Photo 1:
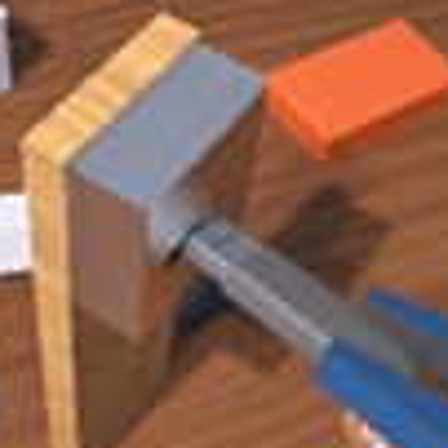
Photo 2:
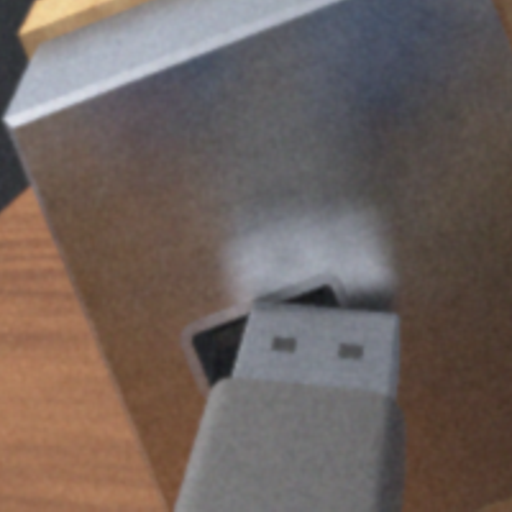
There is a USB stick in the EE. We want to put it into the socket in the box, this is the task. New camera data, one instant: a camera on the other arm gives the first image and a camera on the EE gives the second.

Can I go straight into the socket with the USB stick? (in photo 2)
Not yet. Swing the USB stick's tail end 8.3 degrees to the right, pivoting on its tip. Roll it 21.4 degrees anticlockwise, as seen from its tail end. Move the USB stick 4.5 mm to the left and 1.1 mm away from the viewer. Then guide it straight in.
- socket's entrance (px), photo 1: x=183, y=244
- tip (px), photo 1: x=200, y=234
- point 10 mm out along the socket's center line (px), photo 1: x=225, y=268
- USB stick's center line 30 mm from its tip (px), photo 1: x=314, y=320
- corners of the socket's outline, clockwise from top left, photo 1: x=202, y=216, x=200, y=232, x=165, y=272, x=166, y=257
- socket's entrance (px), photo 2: x=271, y=337
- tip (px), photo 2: x=326, y=332
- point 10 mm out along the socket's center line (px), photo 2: x=270, y=413
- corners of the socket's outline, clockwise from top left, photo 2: x=188, y=335, x=330, y=281, x=354, y=340, x=212, y=393
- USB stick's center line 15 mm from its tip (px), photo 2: x=301, y=457
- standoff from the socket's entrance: 1.0 mm
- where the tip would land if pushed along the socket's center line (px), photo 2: x=325, y=325
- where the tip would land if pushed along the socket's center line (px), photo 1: x=196, y=231
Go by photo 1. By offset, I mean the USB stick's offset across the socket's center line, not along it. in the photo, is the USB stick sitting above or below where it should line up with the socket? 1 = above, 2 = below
1
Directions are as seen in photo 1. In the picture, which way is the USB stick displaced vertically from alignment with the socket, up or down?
Up
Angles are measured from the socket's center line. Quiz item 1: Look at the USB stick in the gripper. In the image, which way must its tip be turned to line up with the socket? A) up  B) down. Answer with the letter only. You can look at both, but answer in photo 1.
B
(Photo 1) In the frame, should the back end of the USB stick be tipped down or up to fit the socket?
up
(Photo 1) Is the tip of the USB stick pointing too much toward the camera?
No
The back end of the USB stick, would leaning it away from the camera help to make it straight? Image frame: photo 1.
Yes
